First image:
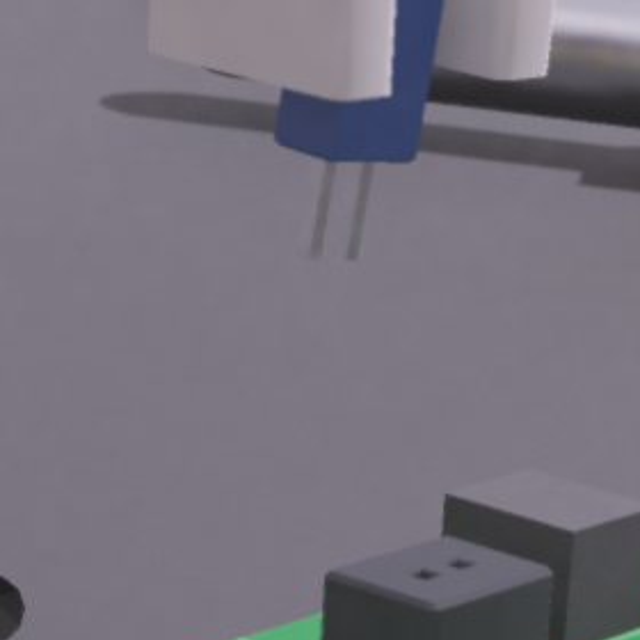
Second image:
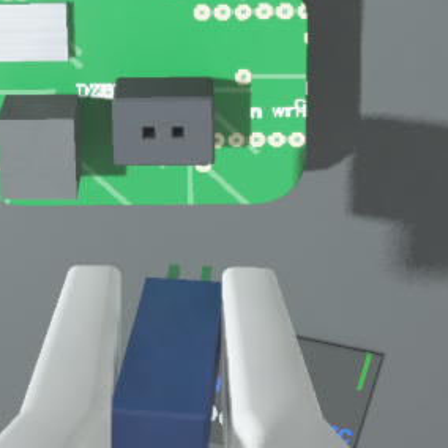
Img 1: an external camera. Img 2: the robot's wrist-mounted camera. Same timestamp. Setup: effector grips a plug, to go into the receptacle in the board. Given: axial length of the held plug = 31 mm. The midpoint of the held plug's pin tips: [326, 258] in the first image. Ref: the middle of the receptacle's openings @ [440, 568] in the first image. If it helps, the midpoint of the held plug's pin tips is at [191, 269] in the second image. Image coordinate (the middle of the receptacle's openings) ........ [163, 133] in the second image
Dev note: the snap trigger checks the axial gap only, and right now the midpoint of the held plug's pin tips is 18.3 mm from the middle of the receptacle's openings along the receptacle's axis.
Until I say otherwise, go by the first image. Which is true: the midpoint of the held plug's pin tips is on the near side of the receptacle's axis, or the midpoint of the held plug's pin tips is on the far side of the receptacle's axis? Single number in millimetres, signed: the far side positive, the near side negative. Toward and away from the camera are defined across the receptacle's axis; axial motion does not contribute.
2.7

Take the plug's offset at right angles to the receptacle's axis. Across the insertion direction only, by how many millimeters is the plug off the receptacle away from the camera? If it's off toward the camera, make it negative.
+2.7 mm

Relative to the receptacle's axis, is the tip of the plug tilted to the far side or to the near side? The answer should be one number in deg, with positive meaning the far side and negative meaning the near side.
-2.7

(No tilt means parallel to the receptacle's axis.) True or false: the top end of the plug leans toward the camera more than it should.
False

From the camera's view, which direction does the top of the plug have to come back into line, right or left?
Left

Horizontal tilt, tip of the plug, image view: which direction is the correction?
Right

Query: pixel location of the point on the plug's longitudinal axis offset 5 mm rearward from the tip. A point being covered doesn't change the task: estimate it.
[340, 178]

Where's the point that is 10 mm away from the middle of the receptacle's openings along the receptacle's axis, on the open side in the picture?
[452, 414]

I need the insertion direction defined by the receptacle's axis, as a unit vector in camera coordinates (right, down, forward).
[-0.13, 0.93, 0.35]

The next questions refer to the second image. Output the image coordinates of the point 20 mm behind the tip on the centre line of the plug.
[171, 369]

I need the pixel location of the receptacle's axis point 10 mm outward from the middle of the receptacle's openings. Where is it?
[163, 167]

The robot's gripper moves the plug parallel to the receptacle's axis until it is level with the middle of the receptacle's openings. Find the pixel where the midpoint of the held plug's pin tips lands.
[188, 194]

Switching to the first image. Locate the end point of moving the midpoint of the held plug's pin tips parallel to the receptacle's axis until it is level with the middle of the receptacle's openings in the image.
[308, 545]

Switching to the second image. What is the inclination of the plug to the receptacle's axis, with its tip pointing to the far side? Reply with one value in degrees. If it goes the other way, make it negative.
3.2

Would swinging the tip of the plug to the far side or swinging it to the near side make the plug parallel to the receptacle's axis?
near side
